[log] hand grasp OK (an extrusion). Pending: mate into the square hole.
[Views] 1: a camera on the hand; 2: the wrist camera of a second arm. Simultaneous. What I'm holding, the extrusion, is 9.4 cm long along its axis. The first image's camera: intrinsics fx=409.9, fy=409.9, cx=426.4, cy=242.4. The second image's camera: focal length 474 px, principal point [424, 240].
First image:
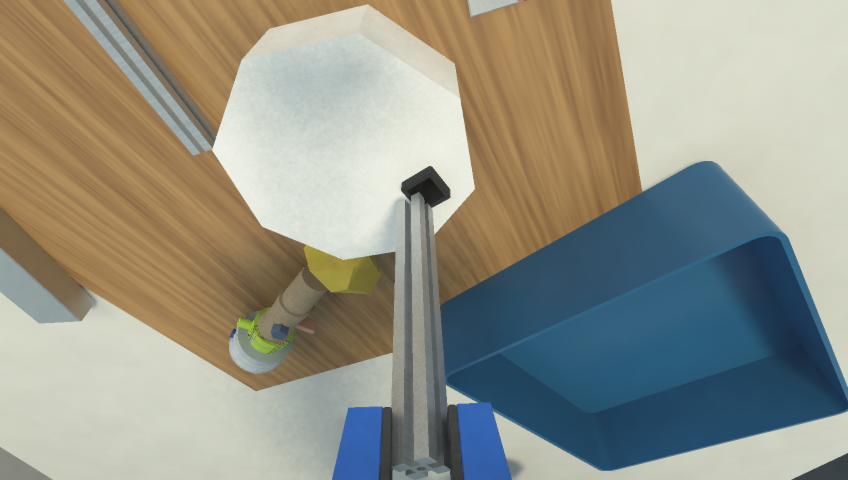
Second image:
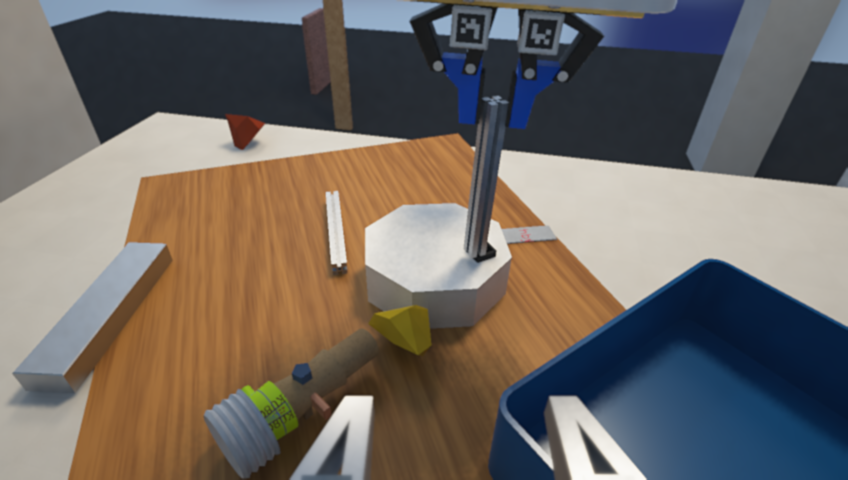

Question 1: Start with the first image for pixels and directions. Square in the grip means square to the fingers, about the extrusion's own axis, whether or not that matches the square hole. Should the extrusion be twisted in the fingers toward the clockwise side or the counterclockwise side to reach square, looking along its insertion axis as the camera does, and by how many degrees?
the clockwise side, 31 degrees
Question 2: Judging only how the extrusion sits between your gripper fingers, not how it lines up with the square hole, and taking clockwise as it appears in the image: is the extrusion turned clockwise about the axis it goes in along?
No
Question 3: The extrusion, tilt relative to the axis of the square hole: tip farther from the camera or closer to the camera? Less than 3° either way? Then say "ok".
ok
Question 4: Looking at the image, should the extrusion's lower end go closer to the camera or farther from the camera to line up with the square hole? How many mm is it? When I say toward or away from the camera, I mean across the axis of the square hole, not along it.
5.6 mm closer
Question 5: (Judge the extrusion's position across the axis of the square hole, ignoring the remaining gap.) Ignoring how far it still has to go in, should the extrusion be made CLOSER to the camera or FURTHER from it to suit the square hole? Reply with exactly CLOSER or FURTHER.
CLOSER
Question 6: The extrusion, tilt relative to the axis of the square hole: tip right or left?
Left
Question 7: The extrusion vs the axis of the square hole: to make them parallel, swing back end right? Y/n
No
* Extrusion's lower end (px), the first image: [414, 206]
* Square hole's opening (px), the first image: [426, 193]
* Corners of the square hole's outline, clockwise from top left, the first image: [406, 190], [429, 177], [445, 196], [422, 208]
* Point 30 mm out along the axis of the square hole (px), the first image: [426, 248]
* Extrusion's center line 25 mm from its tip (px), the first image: [416, 250]
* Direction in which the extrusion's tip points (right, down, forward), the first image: [-0.04, -0.68, 0.74]
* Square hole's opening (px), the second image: [481, 247]
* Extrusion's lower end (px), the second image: [474, 251]
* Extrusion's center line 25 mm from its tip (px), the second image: [478, 217]
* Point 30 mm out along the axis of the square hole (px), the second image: [486, 207]
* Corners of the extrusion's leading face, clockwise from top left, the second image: [463, 248], [477, 245], [485, 254], [471, 258]
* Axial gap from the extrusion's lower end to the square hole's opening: 0.9 mm
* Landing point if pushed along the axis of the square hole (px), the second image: [474, 252]
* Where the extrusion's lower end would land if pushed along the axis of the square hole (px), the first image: [414, 205]
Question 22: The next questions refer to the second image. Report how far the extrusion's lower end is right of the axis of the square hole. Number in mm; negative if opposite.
-4.1
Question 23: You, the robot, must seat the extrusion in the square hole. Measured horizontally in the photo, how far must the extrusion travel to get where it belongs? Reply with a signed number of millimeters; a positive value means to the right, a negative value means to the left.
+4.1 mm
